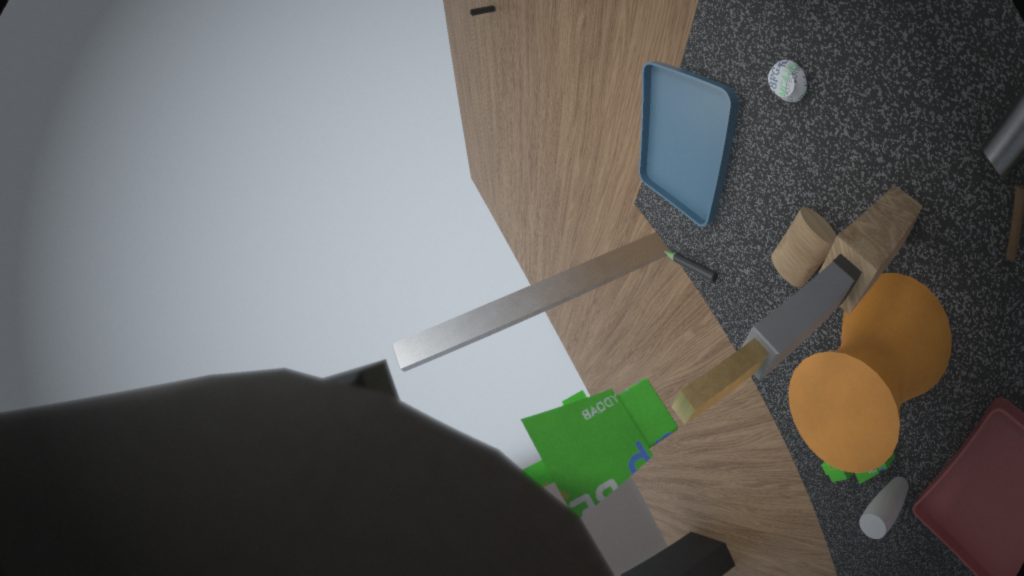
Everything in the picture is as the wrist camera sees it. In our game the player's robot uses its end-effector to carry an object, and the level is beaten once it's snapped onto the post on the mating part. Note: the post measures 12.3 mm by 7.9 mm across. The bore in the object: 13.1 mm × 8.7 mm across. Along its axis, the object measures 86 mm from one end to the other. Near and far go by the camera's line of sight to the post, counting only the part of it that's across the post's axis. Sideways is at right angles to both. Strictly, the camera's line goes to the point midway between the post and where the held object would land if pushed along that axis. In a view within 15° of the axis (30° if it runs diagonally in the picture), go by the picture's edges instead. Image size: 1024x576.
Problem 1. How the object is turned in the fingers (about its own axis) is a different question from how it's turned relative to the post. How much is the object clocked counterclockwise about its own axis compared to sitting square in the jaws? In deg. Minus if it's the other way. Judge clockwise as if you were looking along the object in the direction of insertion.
27.7
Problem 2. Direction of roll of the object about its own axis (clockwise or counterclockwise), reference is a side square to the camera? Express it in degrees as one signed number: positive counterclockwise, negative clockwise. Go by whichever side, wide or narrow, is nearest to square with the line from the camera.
1.5
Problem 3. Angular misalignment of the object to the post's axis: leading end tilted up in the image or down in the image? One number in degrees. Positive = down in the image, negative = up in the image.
-2.0
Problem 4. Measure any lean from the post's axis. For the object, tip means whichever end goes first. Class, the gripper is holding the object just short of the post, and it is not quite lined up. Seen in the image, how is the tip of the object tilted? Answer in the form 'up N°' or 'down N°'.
up 2.0°
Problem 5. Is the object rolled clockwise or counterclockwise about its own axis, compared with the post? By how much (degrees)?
Clockwise, 13.0°
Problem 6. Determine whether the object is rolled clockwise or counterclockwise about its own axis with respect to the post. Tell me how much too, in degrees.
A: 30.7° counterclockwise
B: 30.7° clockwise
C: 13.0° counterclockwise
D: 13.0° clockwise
D
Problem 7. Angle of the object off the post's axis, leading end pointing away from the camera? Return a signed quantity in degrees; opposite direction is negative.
-6.3
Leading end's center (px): x=654, y=409
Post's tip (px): x=682, y=408
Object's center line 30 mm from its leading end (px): x=569, y=460
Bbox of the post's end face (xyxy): [671, 390, 694, 425]
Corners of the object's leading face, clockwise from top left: x=646, y=376, x=679, y=428, x=661, y=436, x=634, y=392
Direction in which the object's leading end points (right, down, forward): [0.88, -0.46, 0.08]
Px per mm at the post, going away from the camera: 1.4
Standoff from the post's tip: 8.6 mm
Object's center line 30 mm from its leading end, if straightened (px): x=568, y=456
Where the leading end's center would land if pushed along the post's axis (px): x=676, y=395
